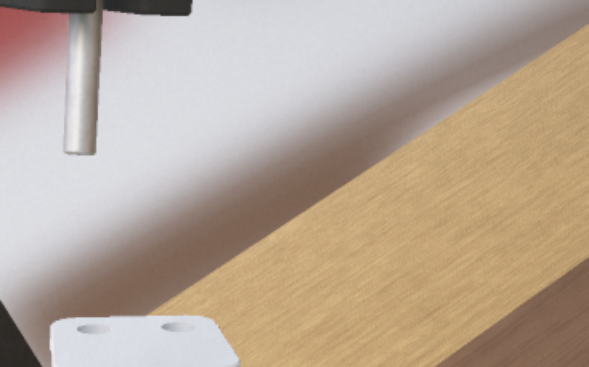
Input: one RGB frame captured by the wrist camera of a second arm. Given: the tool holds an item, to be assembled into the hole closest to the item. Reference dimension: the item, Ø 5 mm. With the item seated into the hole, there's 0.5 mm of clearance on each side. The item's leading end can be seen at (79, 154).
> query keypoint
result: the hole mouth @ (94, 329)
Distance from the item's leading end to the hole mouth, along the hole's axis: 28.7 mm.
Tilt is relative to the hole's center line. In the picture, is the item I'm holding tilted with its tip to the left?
Yes
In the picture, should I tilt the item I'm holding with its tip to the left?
No
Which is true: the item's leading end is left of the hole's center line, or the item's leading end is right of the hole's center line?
left
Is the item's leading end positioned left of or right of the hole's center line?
left
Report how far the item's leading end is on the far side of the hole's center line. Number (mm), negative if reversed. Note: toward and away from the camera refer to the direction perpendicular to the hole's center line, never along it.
-3.3
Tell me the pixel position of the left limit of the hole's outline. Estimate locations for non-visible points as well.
(76, 329)
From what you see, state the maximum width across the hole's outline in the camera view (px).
36 px
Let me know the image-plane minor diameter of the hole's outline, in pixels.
10 px
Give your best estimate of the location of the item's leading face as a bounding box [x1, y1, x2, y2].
[63, 153, 95, 155]
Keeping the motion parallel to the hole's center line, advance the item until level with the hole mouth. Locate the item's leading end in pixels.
(82, 334)
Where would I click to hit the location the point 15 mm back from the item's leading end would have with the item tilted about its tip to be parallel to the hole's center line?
(77, 49)
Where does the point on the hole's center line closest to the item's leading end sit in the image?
(92, 152)
